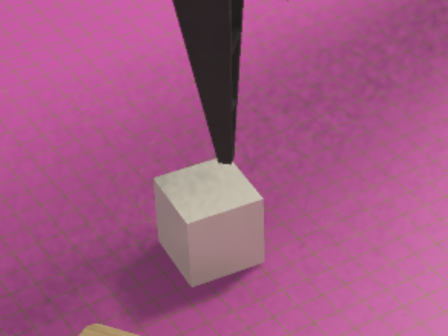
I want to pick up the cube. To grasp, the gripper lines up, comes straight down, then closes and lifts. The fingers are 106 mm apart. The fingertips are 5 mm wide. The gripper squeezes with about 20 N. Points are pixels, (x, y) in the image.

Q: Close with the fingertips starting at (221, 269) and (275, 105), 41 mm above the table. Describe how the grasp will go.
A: The fingers miss it, and close on air.
